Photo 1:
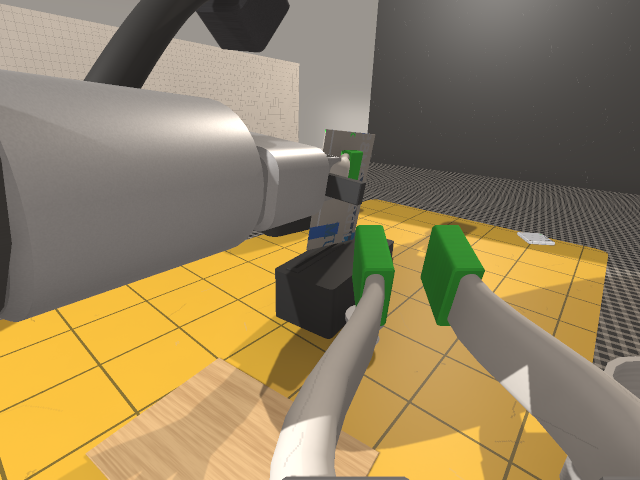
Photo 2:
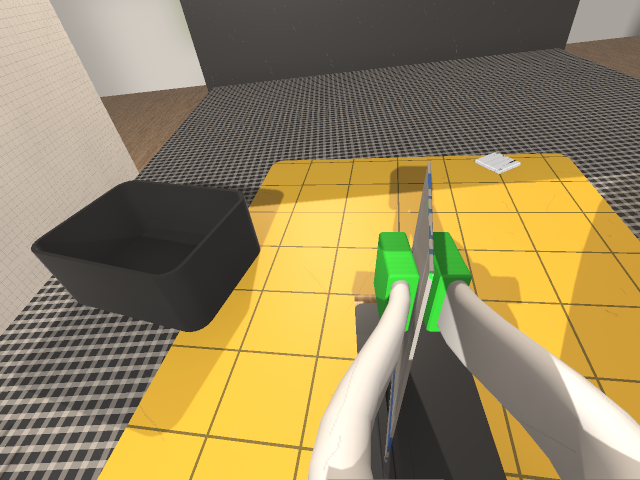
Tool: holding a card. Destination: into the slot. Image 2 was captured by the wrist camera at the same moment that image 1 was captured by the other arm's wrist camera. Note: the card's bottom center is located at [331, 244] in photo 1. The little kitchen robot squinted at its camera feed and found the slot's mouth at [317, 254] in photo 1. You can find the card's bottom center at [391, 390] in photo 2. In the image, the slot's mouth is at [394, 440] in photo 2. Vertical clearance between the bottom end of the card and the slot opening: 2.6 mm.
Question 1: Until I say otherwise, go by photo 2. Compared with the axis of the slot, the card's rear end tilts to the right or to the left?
right
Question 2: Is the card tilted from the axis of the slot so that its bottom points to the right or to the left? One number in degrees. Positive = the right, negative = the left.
-5
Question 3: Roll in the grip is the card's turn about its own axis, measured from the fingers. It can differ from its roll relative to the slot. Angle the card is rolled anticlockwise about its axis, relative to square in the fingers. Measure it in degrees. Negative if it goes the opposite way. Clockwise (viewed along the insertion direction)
-13
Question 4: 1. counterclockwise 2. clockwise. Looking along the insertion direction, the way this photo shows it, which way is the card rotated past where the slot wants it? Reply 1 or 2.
2
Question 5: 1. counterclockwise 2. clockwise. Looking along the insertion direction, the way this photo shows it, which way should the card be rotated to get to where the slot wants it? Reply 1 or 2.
1
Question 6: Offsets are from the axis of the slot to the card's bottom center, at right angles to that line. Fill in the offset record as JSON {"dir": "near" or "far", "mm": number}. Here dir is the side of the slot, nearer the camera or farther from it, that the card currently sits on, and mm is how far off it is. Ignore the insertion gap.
{"dir": "far", "mm": 18}
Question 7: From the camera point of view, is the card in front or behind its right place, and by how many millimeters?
Behind, 18 mm
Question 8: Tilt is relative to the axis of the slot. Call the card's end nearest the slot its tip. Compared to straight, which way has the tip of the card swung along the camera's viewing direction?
Toward the camera
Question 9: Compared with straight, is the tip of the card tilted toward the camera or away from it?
The tip is tilted 5° toward the camera.
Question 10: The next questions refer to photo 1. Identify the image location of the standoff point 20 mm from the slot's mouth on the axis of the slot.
[318, 229]
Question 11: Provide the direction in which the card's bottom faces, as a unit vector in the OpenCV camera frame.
[-0.16, 0.92, 0.36]
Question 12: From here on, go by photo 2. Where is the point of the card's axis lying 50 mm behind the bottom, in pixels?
[409, 303]
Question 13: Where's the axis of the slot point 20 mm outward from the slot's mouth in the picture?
[396, 417]
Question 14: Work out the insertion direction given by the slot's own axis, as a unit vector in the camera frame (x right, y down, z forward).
[0.10, 0.76, 0.65]
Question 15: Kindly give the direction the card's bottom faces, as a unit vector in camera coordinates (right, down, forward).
[0.00, 0.80, 0.59]
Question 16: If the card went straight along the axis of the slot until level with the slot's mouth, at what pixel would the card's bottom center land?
[391, 393]
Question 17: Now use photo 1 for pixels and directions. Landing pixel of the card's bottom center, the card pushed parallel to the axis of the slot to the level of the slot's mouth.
[331, 247]
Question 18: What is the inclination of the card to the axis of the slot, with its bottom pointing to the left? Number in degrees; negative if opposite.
7
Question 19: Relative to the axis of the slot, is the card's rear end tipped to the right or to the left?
right
